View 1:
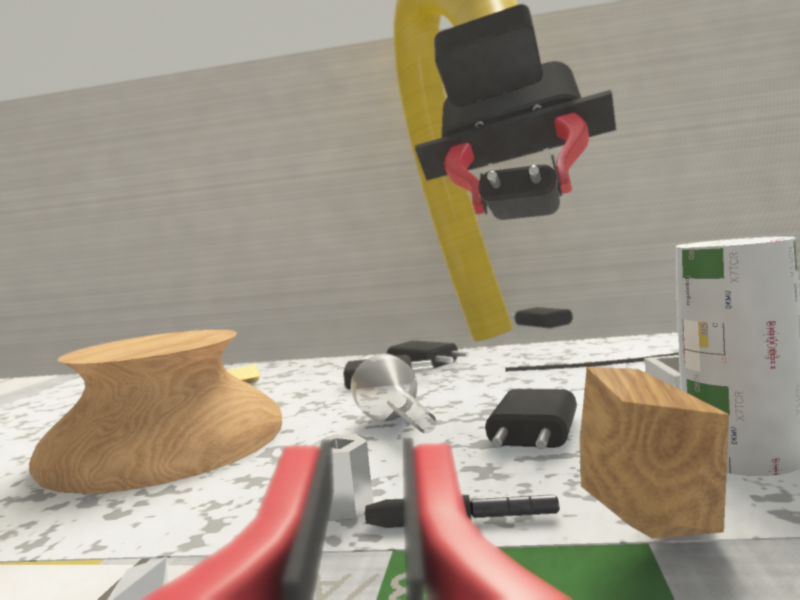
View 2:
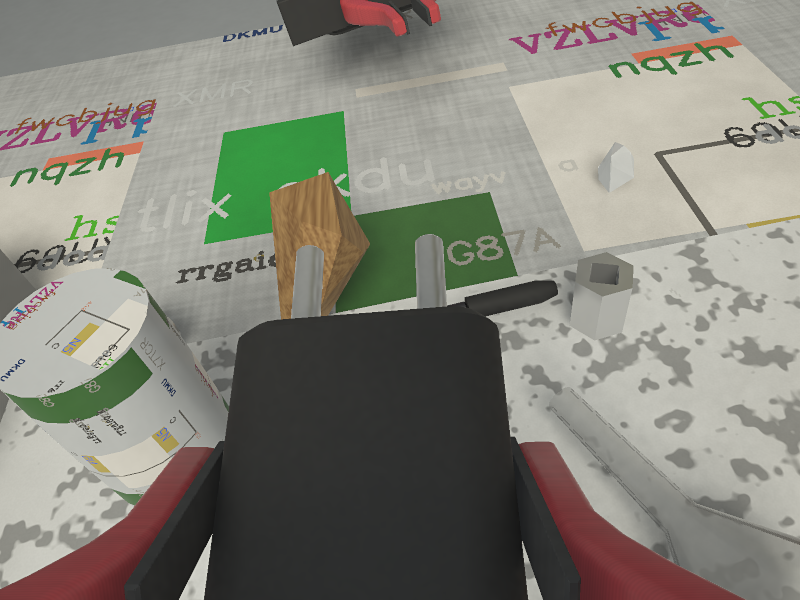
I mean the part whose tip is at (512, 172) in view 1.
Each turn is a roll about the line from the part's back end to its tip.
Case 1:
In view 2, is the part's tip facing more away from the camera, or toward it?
away
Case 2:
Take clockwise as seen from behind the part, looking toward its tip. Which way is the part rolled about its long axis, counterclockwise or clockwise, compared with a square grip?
counterclockwise
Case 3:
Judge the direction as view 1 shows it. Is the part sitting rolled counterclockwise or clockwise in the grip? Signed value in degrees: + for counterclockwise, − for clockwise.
-8
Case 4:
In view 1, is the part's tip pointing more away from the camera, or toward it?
toward
